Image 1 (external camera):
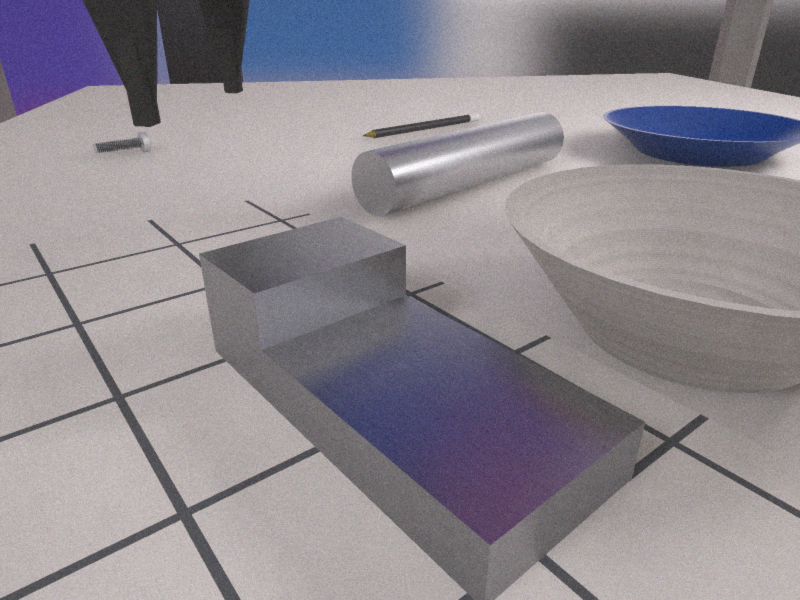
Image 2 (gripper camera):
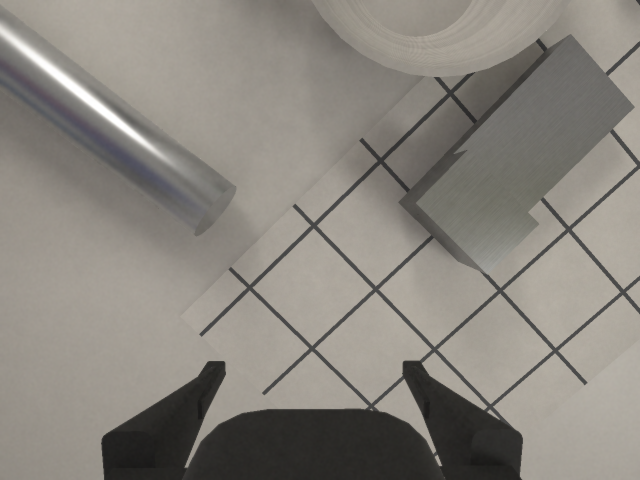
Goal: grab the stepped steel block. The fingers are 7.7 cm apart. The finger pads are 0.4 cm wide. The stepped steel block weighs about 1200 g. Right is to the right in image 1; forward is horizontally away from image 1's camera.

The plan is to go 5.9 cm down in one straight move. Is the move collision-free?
Yes.
